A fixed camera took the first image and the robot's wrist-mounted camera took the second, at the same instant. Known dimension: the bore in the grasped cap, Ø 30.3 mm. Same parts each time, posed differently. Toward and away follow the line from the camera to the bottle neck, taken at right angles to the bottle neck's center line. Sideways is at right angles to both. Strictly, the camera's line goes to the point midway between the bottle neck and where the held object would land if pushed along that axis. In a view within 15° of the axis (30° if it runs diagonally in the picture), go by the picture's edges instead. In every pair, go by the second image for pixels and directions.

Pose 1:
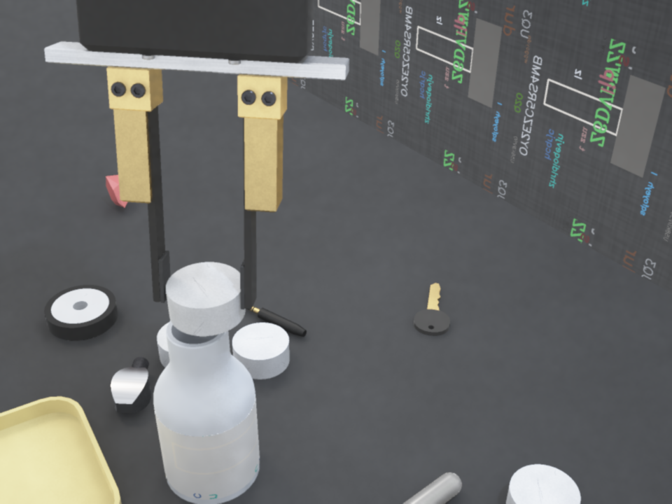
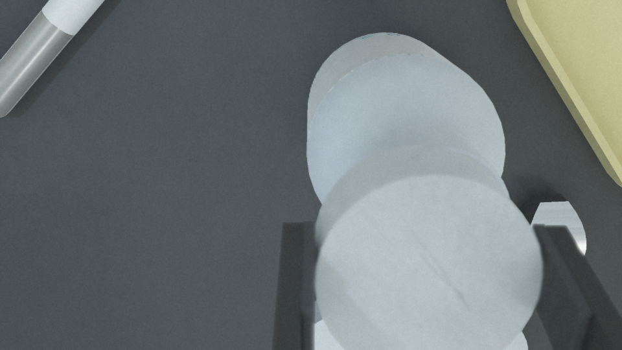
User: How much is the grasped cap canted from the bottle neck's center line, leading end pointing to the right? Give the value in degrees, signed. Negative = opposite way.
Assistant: 0.0

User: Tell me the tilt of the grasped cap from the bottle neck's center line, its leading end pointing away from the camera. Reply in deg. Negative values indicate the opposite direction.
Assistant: 0.0

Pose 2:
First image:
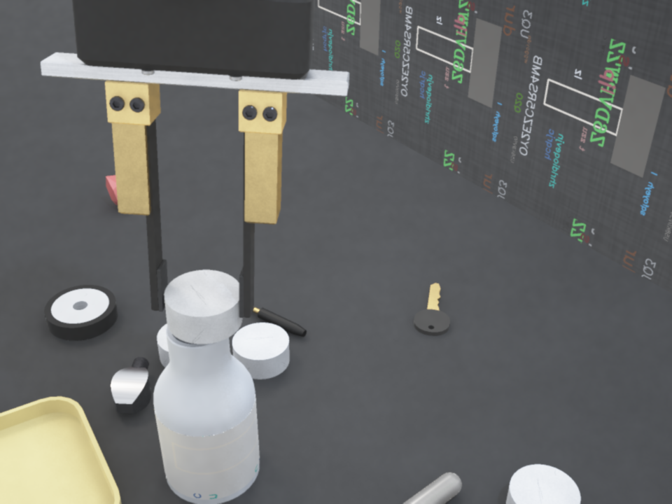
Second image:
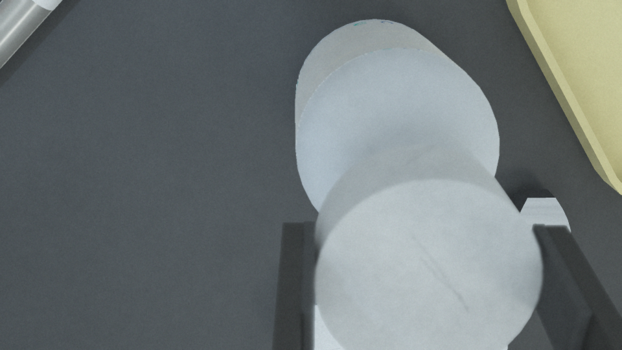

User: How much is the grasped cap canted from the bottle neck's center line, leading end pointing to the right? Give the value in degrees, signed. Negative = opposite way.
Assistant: 1.8

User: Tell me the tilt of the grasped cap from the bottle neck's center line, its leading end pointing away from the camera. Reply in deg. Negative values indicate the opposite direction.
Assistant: 0.9

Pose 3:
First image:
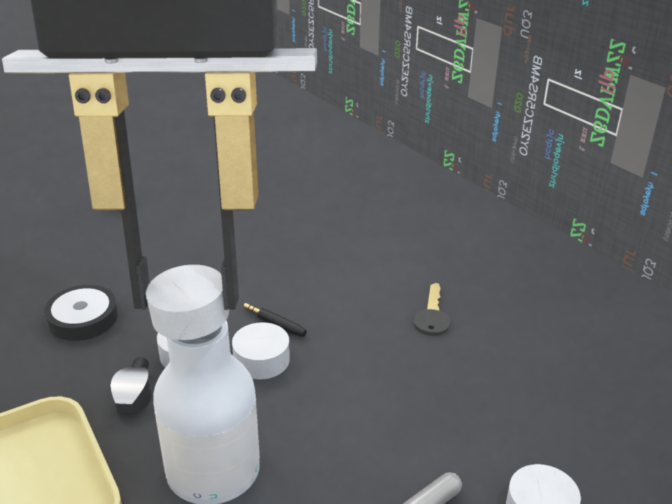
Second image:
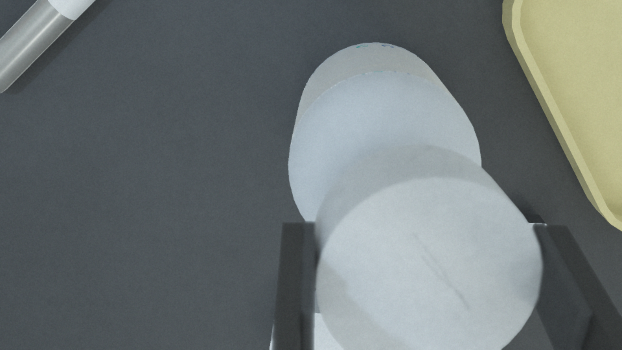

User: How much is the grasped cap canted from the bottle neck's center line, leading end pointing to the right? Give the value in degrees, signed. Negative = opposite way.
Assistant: -3.4

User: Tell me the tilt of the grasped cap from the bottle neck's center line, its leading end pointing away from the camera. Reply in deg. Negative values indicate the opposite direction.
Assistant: -1.2
